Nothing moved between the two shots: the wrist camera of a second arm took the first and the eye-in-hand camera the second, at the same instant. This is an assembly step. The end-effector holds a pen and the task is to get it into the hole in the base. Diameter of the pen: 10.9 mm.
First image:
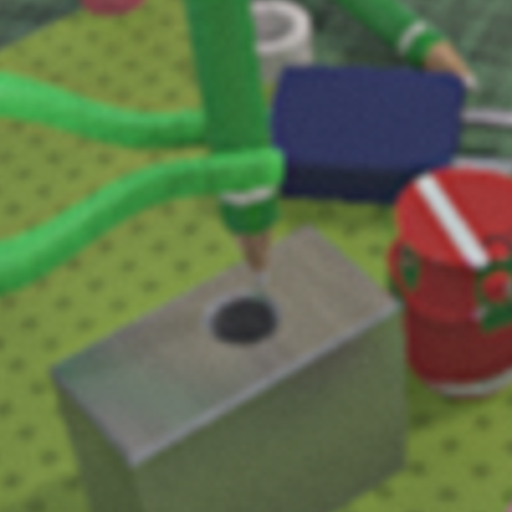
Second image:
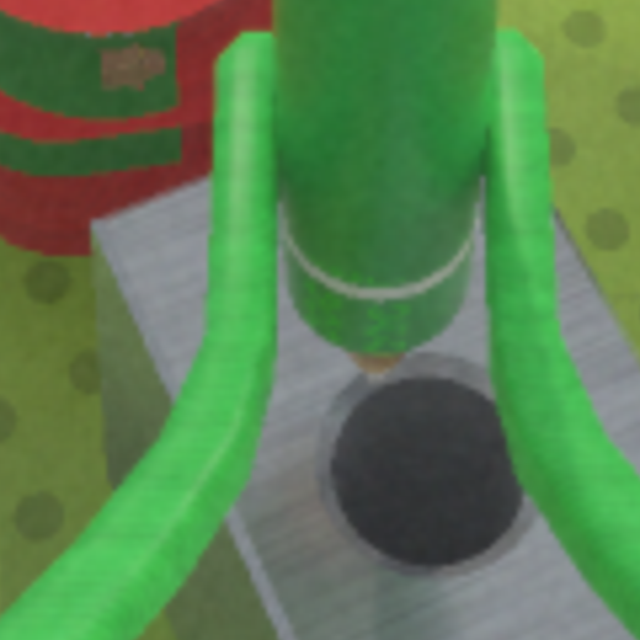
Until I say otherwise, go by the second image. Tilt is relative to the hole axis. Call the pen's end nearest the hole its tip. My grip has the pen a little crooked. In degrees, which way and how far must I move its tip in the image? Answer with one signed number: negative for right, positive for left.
3.0°
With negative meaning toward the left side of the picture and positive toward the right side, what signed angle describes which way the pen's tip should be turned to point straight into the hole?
-3.0°
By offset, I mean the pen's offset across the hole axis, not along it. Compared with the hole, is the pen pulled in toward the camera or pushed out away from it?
Pushed out
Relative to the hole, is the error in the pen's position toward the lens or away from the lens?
Away from the lens
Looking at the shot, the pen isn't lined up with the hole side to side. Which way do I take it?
Right
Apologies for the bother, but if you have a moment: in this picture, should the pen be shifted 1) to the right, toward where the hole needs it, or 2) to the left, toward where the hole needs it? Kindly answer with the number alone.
1
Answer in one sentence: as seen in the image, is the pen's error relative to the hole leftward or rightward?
Its error is leftward.
